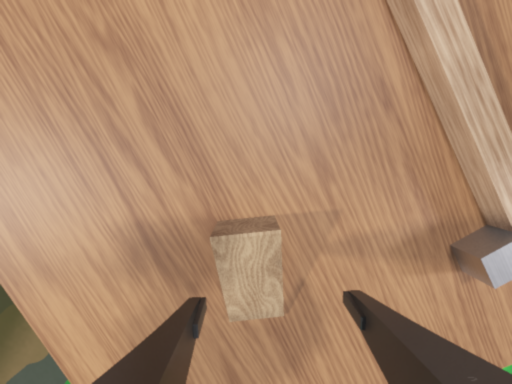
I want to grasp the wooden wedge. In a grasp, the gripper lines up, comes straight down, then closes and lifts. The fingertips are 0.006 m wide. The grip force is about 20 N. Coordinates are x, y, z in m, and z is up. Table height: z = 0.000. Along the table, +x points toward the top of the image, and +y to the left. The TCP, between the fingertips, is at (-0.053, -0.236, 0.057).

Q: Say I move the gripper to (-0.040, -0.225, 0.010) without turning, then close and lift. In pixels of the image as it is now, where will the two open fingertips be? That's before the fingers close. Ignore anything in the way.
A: (200, 242) and (299, 238)

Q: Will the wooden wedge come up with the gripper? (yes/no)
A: yes

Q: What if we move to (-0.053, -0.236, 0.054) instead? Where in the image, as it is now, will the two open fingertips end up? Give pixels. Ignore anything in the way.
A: (207, 298) and (339, 292)

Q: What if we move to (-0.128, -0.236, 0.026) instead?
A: (218, 378) and (318, 373)
